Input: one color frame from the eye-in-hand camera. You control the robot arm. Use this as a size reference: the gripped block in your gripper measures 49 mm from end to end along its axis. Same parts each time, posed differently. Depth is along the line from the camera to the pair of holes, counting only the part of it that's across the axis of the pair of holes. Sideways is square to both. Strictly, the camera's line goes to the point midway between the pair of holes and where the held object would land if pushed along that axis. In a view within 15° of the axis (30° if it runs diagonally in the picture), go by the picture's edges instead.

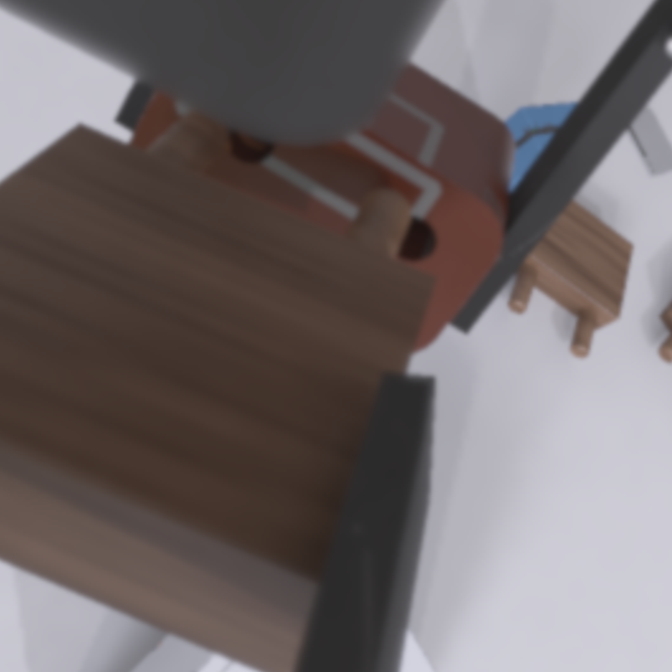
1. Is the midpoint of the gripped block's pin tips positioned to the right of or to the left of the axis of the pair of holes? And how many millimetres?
5.6 mm left

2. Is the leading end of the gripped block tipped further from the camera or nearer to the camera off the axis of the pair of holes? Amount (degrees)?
6 deg nearer
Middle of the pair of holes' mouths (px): [330, 189]

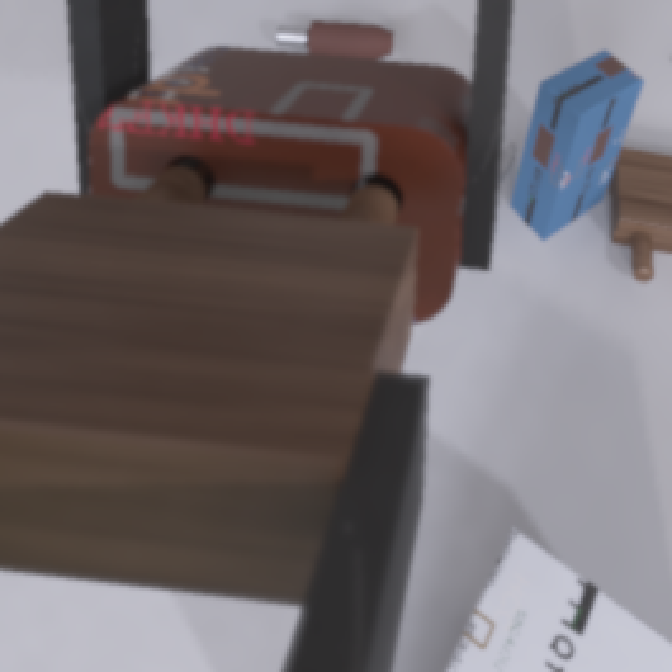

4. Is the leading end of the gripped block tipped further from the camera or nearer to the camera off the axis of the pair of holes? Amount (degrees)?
0 deg

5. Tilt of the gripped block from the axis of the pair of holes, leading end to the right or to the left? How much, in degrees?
0 deg
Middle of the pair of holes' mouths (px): [282, 188]

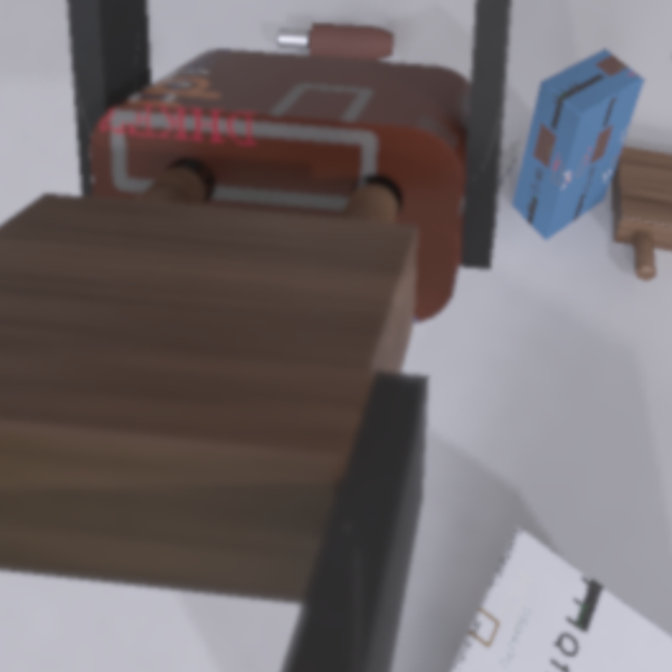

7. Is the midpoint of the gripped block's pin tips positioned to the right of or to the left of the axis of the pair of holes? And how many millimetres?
0.0 mm

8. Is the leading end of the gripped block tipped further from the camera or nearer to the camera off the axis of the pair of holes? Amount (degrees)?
0 deg

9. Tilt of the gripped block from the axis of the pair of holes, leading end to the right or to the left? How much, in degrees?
0 deg
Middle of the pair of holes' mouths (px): [283, 189]

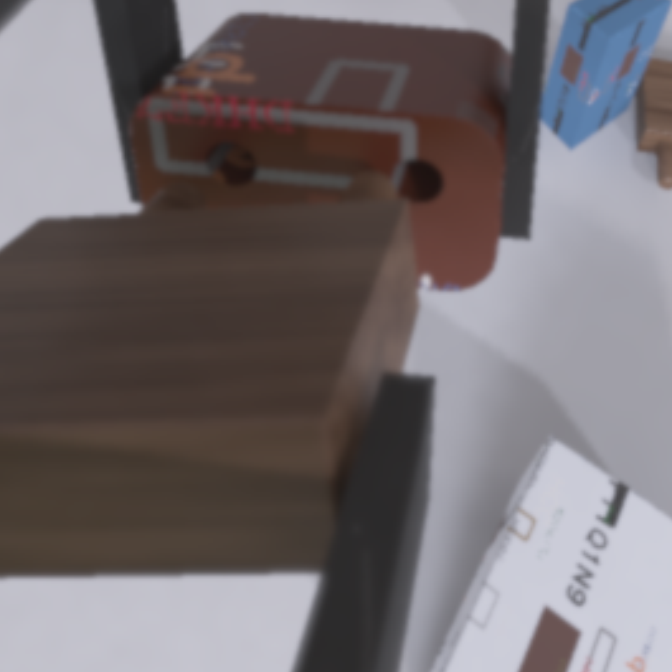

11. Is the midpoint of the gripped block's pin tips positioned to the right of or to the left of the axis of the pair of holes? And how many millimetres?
4.3 mm left

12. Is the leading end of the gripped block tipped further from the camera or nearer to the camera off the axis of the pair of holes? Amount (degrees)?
10 deg further
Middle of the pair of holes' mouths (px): [324, 172]

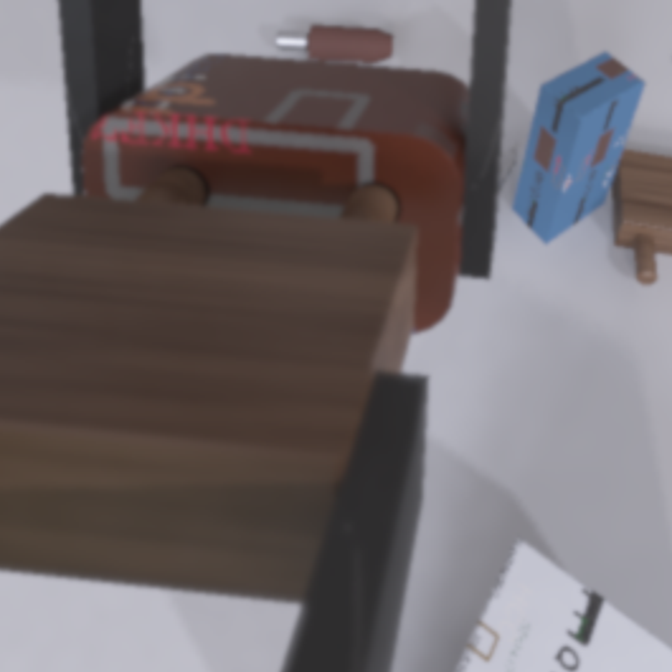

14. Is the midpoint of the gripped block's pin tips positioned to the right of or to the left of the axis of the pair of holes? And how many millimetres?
0.2 mm left

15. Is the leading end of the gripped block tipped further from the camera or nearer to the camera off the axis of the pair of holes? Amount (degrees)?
0 deg

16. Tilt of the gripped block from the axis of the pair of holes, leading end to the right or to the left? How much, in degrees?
0 deg
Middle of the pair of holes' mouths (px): [278, 198]

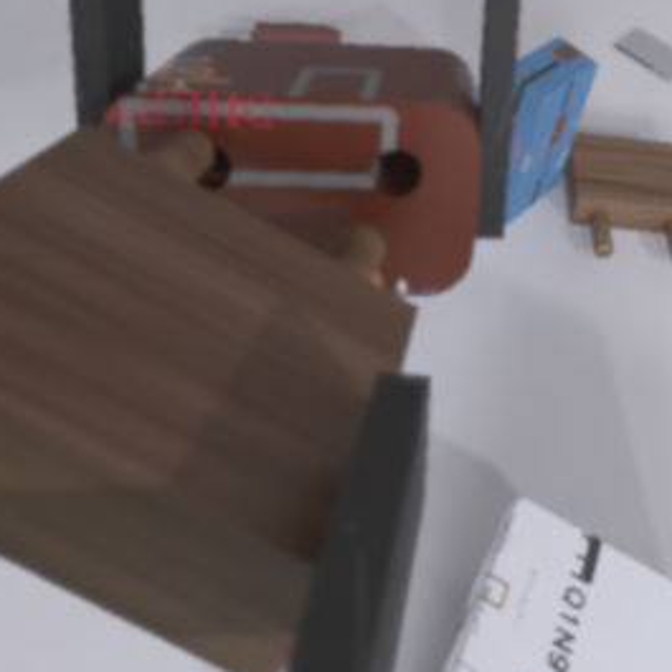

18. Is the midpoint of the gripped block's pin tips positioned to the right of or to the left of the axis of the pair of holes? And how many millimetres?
1.6 mm left

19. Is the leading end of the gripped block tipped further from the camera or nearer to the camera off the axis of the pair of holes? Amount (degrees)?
3 deg nearer

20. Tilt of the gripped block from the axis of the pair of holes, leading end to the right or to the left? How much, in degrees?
6 deg right
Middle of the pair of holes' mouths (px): [301, 170]

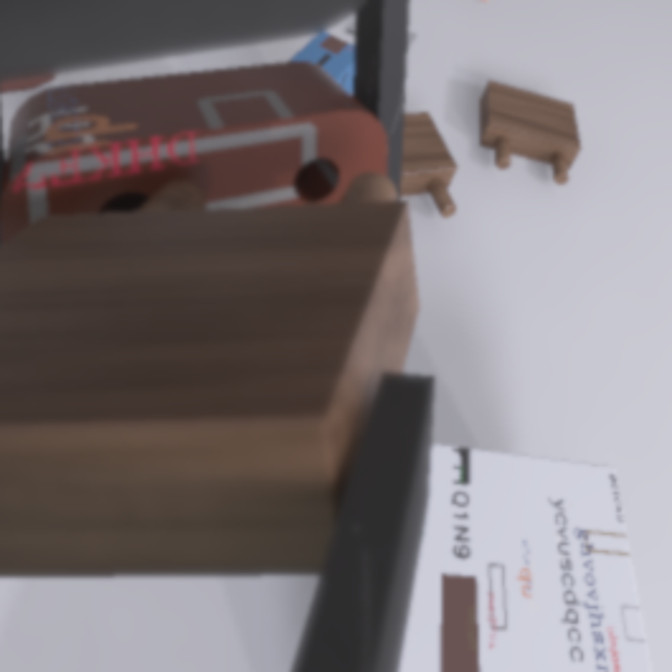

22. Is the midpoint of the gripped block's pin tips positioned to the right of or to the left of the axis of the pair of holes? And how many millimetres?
6.0 mm right

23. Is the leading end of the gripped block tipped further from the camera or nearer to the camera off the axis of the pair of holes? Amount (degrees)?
15 deg further

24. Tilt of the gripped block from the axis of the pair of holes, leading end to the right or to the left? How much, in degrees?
32 deg right
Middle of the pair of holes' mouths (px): [228, 197]

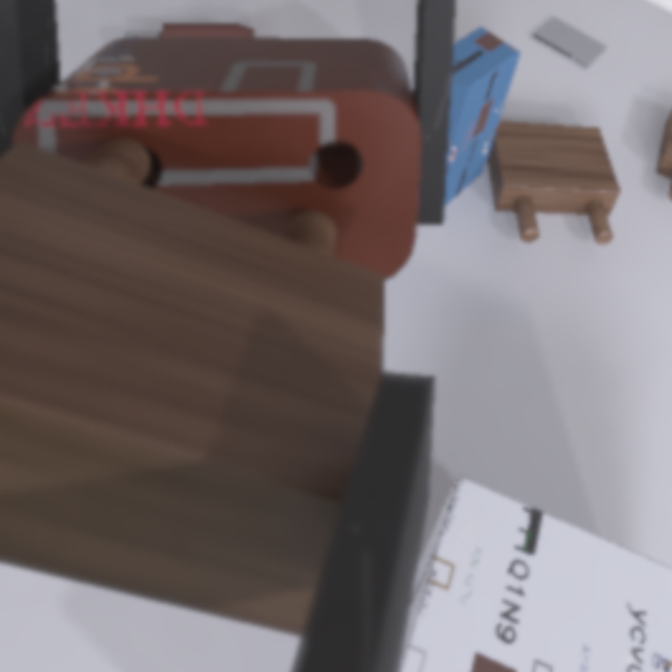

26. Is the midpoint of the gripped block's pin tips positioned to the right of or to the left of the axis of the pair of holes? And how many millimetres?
0.8 mm left

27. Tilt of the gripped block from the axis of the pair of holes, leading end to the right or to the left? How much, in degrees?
3 deg right
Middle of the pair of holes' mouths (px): [237, 167]
